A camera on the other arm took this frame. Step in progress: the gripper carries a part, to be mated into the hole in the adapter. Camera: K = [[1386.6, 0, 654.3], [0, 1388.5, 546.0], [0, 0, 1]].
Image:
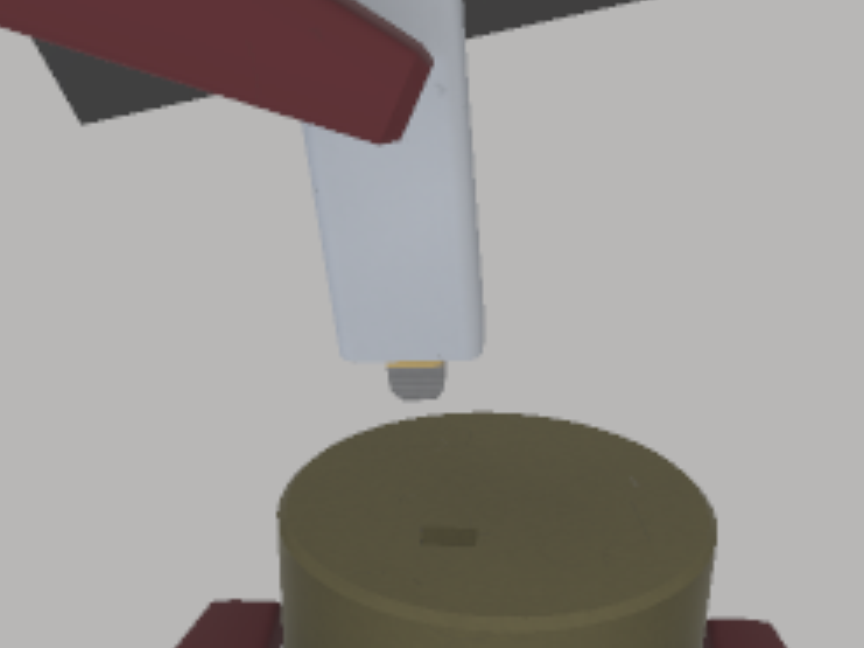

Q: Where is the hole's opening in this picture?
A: [449, 536]
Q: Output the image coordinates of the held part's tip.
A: [420, 393]
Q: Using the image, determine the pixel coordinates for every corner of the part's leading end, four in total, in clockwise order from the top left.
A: [403, 386], [437, 386], [436, 400], [402, 400]
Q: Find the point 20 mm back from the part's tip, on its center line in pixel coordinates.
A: [393, 162]
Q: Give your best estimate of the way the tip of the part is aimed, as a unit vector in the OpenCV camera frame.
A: [-0.03, 0.69, 0.72]
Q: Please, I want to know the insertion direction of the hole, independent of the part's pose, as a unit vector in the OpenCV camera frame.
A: [-0.09, 0.86, 0.50]
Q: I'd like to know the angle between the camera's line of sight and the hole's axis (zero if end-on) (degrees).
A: 60 degrees
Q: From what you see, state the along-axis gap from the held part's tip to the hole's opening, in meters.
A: 0.0131 m
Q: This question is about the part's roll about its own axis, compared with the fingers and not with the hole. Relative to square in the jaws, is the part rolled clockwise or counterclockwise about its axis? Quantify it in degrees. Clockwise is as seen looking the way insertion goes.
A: Unclear from this view: probably between 14 degrees clockwise and 17 degrees counterclockwise. I'd look again from closer, or from another side.
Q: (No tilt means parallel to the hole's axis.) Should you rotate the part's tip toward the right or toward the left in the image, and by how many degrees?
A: Toward the left, 5°
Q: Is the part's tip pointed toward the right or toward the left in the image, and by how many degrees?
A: Toward the right, 5°
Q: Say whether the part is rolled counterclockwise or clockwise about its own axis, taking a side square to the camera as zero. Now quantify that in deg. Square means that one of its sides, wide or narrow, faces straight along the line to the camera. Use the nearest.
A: Hard to tell from this view: probably between 17 degrees clockwise and 13 degrees counterclockwise. I'd look again from closer, or from another side.
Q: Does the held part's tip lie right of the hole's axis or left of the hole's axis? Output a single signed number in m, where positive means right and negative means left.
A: -0.0025
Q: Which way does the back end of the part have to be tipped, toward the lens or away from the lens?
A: Away from the lens
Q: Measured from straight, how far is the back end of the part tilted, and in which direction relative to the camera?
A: 15°, toward the camera
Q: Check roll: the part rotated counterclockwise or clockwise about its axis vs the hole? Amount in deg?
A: Unclear from this view: somewhere between 7 degrees clockwise and 24 degrees counterclockwise. I'd look again from closer, or from another side.
